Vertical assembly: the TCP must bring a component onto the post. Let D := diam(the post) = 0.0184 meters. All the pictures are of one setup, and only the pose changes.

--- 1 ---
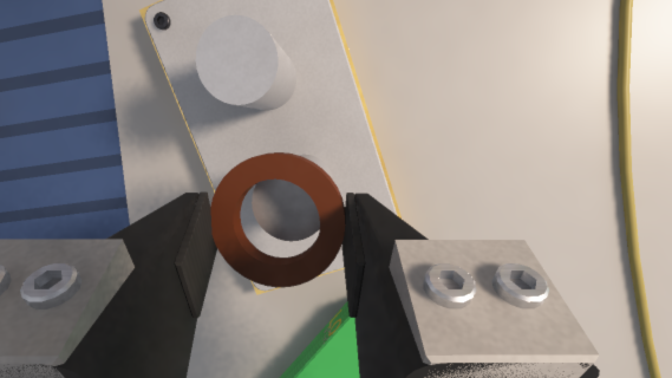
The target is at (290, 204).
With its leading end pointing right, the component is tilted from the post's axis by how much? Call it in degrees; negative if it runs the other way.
2.1
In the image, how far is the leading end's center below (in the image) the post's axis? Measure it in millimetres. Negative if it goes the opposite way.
2.3
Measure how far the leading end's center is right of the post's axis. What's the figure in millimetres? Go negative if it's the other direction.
-1.6
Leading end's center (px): (280, 217)
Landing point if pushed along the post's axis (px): (283, 213)
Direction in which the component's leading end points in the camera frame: [0.12, -0.21, 0.97]

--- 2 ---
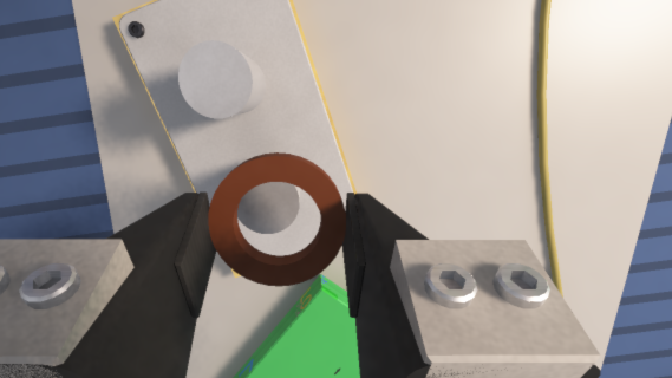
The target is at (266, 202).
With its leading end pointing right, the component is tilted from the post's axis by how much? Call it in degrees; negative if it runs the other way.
0.0
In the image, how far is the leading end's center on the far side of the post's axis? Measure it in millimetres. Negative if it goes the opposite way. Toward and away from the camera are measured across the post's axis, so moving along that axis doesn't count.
-3.2
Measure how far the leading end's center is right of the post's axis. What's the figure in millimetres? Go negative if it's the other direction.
4.1
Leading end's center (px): (279, 217)
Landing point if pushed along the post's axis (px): (283, 196)
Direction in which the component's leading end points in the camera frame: [-0.01, -0.30, 0.95]

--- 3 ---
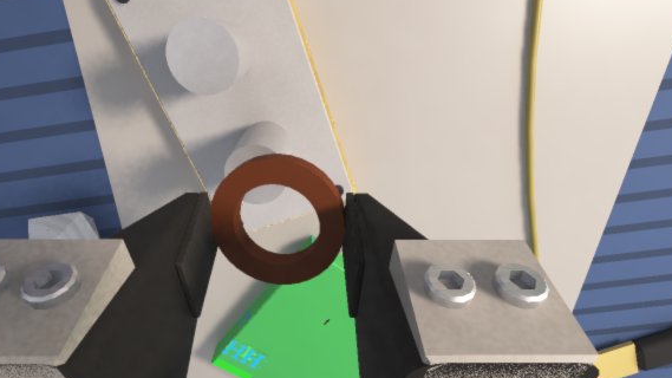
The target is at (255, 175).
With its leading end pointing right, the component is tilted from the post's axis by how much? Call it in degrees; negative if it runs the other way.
9.1
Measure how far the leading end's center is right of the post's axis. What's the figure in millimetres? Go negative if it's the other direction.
8.6
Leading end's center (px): (280, 217)
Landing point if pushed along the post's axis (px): (286, 176)
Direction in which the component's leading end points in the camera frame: [0.14, -0.38, 0.91]

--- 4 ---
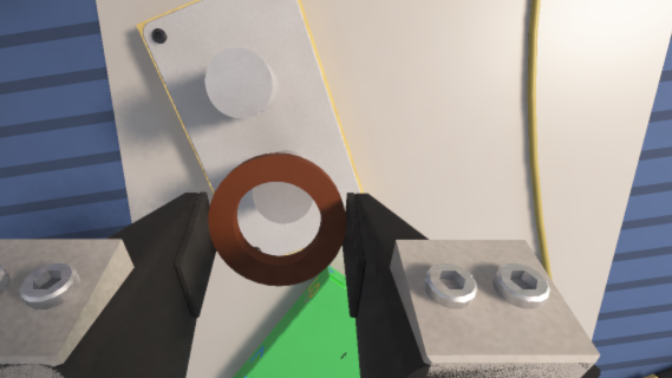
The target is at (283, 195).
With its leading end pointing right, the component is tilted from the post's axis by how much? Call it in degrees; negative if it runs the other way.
1.0
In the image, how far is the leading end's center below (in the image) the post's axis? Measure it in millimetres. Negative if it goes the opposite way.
-2.2
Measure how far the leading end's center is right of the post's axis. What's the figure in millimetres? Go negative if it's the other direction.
0.3
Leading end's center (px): (279, 217)
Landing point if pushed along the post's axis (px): (284, 187)
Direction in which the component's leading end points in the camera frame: [-0.01, -0.30, 0.95]

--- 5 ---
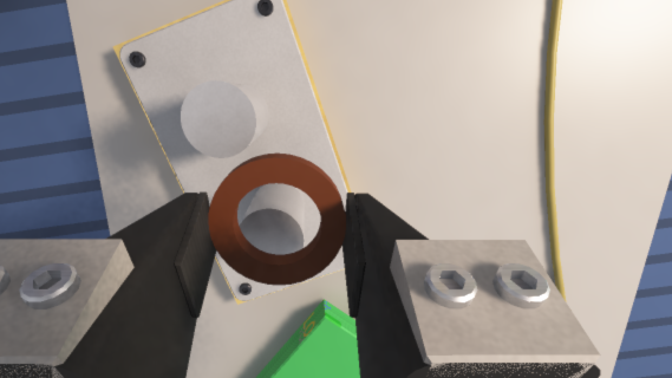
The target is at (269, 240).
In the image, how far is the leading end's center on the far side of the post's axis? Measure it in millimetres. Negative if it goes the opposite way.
-11.8
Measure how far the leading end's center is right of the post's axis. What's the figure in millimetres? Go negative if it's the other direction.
0.9
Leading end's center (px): (279, 217)
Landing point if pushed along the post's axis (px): (282, 200)
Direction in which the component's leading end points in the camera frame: [-0.01, -0.35, 0.94]

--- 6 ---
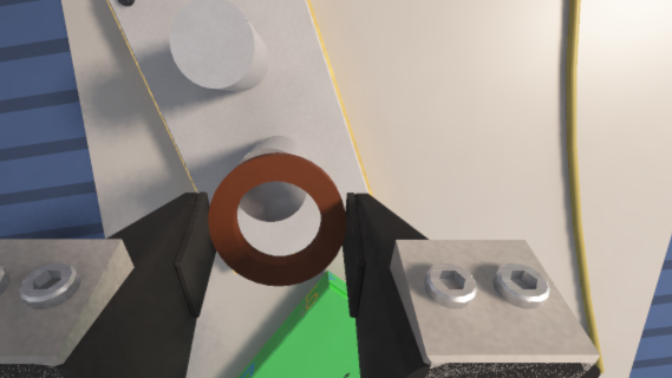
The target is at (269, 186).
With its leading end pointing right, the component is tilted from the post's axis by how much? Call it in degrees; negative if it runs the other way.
0.0
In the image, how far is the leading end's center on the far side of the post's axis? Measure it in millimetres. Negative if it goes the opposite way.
4.2
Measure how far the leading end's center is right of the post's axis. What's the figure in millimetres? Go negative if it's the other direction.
4.2
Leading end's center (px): (279, 217)
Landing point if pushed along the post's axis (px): (281, 207)
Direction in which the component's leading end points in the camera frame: [-0.01, -0.29, 0.96]

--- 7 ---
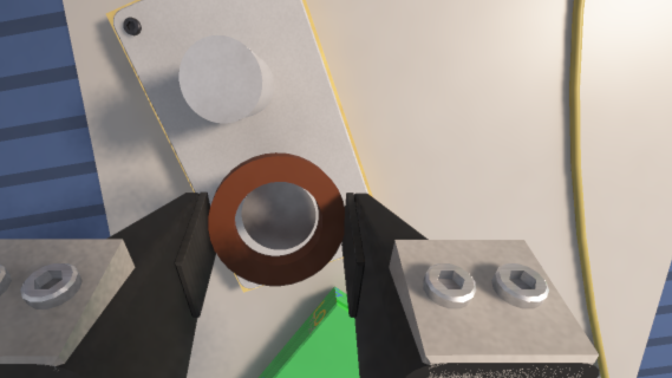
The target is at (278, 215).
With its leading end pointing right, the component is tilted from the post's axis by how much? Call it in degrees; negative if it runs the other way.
-8.6
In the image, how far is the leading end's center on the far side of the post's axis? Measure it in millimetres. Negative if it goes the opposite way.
-2.1
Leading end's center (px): (277, 217)
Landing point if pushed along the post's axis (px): (279, 207)
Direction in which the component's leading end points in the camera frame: [-0.16, -0.31, 0.94]

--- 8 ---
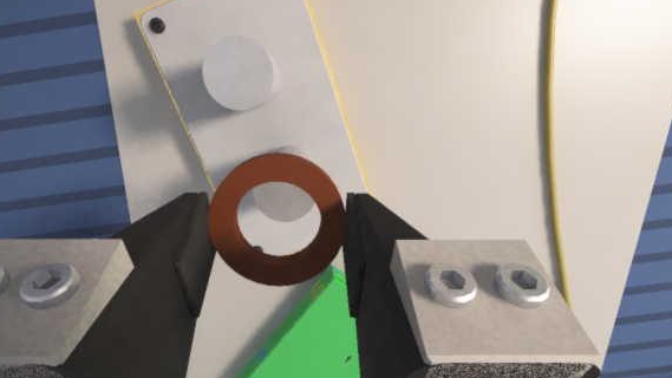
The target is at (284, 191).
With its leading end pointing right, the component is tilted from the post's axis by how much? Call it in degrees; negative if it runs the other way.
0.0
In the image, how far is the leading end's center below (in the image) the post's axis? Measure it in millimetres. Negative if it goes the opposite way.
0.0
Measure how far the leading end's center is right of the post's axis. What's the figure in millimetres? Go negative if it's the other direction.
0.0
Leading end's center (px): (279, 217)
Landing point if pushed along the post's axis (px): (284, 191)
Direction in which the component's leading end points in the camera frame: [-0.01, -0.30, 0.95]
